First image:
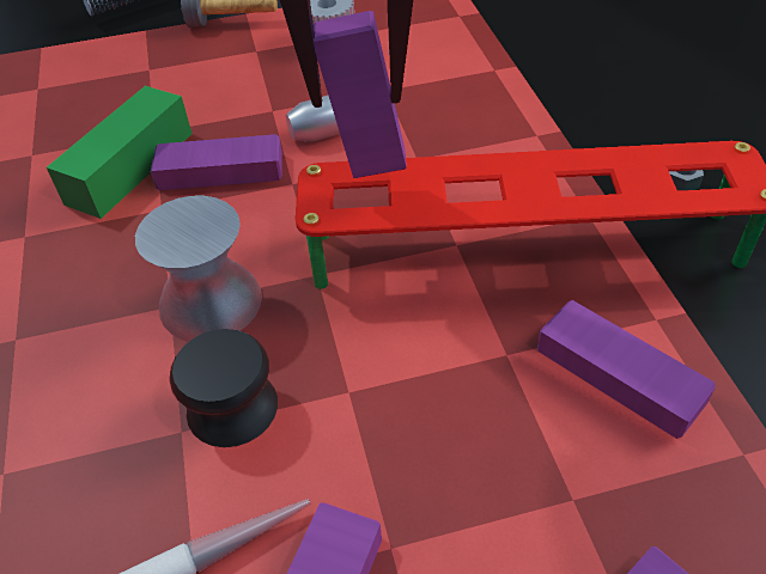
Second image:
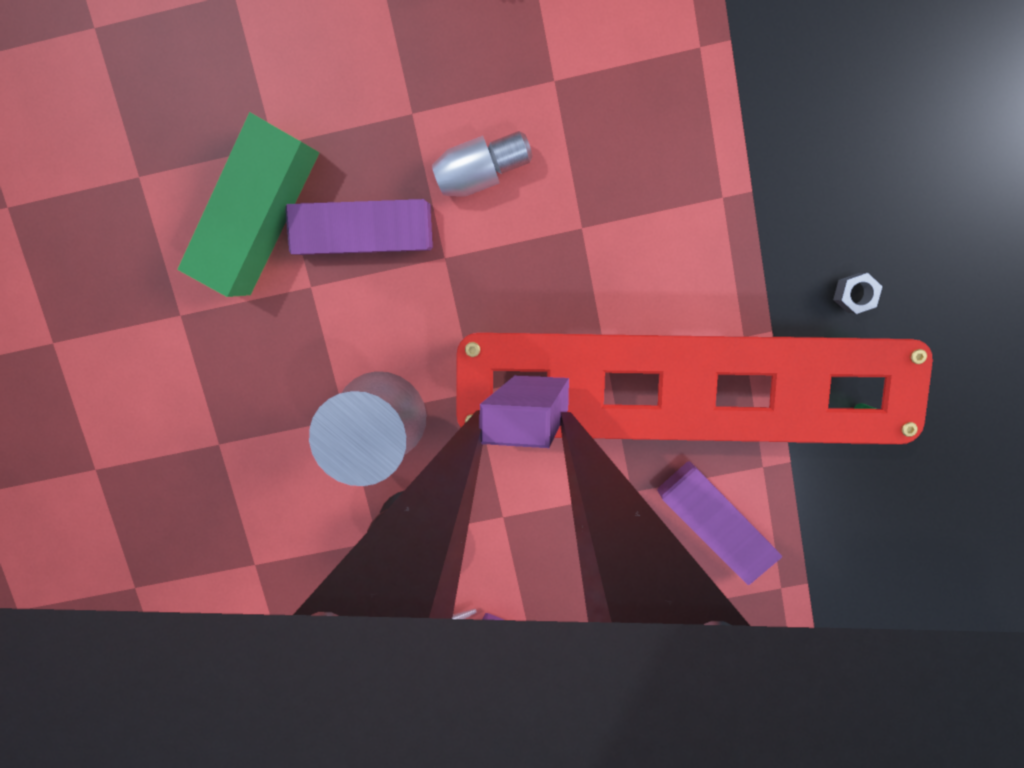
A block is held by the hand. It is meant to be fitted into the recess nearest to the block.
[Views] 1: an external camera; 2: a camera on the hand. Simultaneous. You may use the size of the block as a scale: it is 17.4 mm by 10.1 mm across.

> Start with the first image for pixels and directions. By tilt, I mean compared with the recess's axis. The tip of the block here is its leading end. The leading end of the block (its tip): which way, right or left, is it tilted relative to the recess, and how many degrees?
Right, 9°
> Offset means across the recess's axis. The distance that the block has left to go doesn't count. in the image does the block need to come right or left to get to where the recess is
left
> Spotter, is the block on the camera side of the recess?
No
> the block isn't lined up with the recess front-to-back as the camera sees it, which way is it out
back, away from the camera
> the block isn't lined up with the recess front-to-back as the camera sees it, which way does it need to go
forward, toward the camera
